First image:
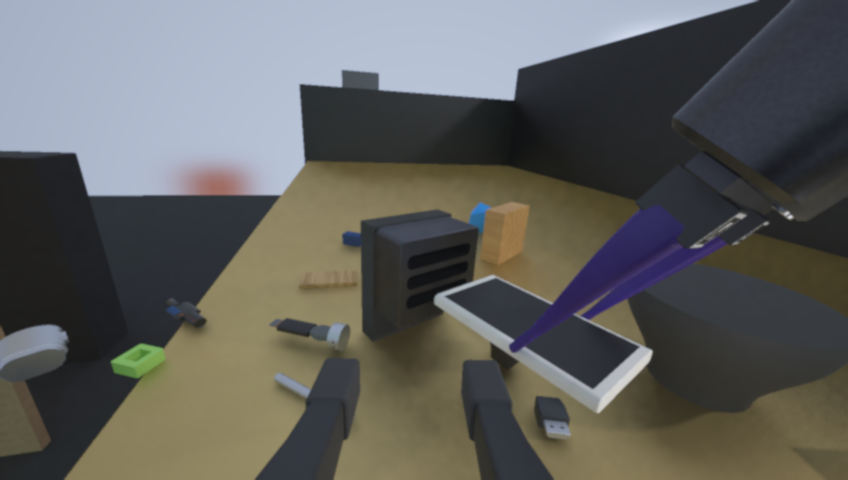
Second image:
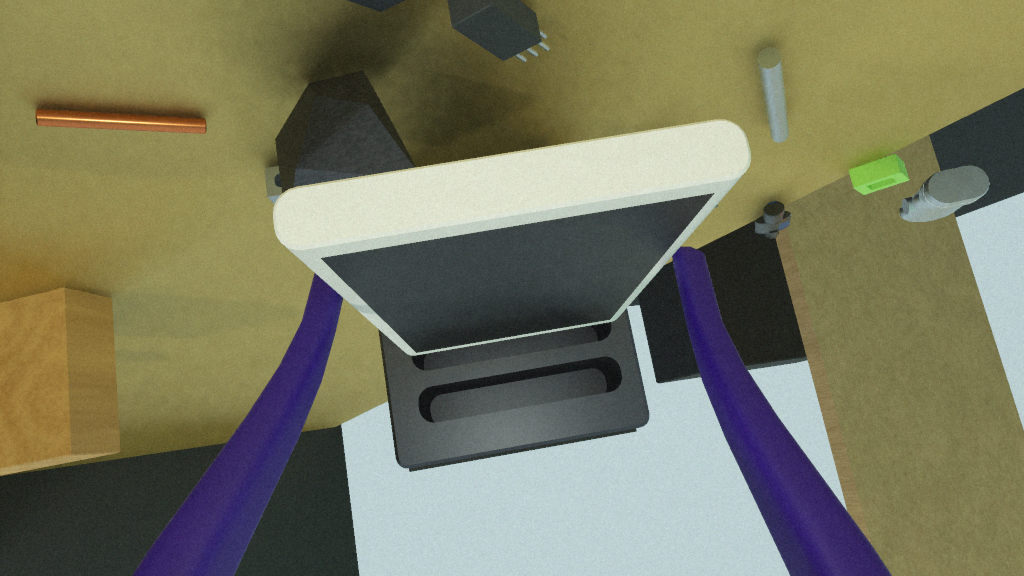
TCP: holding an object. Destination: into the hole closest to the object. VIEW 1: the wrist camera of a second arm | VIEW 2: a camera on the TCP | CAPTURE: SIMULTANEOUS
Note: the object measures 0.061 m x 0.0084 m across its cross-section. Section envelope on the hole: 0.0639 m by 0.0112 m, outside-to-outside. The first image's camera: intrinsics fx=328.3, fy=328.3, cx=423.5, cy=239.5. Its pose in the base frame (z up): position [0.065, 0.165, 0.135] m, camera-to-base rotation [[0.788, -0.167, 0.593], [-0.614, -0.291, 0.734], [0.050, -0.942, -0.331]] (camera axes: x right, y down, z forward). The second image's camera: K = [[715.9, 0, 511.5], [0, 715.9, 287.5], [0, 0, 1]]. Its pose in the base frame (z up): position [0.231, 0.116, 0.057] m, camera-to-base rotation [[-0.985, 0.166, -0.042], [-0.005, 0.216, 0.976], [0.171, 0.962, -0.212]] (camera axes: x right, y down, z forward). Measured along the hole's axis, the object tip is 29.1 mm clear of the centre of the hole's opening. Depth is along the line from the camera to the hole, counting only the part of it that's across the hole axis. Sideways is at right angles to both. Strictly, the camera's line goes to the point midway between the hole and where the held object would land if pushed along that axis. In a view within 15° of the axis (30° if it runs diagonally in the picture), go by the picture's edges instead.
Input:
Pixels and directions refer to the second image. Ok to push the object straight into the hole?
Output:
Yes. It's lined up and straight, so slide it straight in.

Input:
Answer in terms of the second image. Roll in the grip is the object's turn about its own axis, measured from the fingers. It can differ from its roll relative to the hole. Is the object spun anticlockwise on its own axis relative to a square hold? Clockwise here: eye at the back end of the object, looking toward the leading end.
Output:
Yes

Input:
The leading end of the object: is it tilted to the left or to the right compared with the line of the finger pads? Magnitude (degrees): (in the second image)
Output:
0°
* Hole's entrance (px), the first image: (439, 274)
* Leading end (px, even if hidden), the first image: (466, 288)
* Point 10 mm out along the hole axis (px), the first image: (448, 279)
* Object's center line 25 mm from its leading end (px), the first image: (492, 303)
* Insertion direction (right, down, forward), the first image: [-0.61, -0.29, 0.73]
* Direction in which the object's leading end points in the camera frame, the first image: [-0.61, -0.29, 0.73]
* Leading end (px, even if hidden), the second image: (511, 323)
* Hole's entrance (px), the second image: (511, 338)
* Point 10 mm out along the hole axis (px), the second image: (511, 333)
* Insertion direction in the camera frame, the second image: [-0.01, 0.22, 0.98]
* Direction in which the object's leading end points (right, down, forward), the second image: [-0.01, 0.21, 0.98]
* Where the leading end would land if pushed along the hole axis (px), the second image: (510, 339)
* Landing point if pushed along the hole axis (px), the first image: (440, 274)
